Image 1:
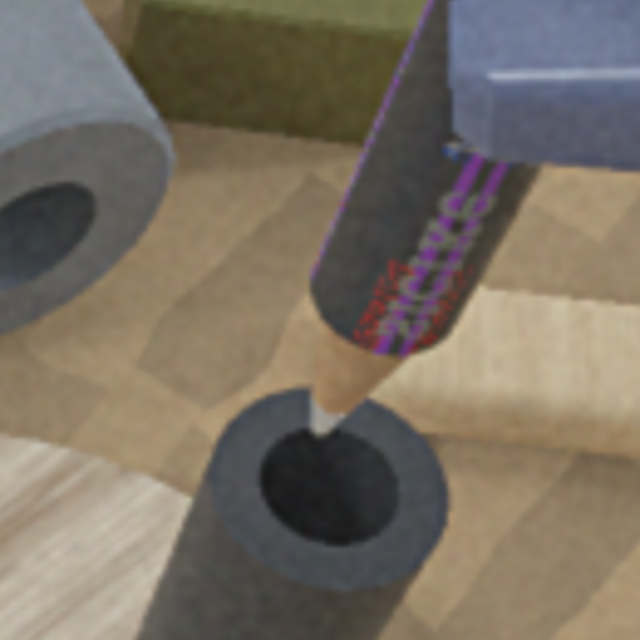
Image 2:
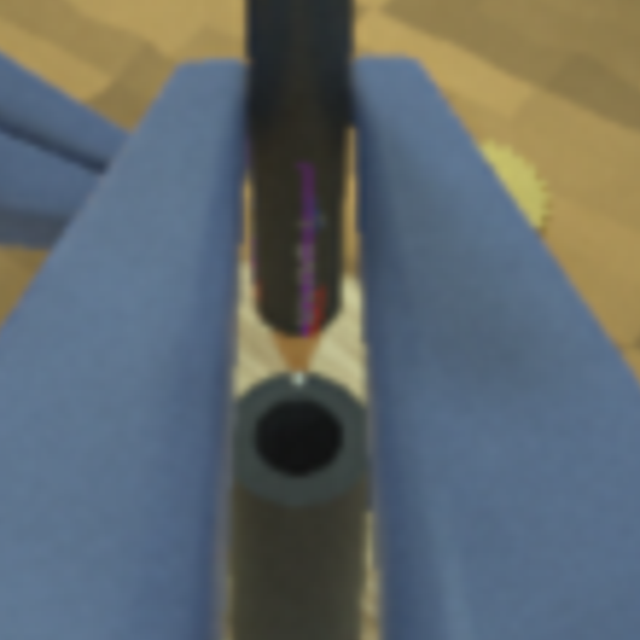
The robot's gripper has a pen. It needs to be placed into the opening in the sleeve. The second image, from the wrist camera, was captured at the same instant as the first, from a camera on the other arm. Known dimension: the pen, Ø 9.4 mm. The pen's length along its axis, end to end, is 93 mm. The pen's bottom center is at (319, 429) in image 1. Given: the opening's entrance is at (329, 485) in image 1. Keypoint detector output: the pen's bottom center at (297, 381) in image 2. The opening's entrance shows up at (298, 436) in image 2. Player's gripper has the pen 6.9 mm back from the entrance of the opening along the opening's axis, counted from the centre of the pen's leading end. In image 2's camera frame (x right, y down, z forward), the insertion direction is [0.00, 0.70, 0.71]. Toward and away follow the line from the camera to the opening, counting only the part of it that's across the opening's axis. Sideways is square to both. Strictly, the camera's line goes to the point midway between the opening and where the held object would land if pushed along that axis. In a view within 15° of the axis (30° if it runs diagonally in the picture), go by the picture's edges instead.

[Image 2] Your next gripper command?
Shift the pen 2.6 mm to the near side. Then guide it straight in.
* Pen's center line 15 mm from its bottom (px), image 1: (385, 293)
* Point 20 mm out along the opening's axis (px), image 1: (418, 314)
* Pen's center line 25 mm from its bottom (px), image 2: (298, 238)
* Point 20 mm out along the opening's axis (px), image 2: (299, 331)
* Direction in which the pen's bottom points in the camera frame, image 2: [0.00, 0.70, 0.71]
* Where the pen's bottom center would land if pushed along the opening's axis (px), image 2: (296, 416)
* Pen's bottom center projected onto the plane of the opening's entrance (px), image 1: (292, 483)
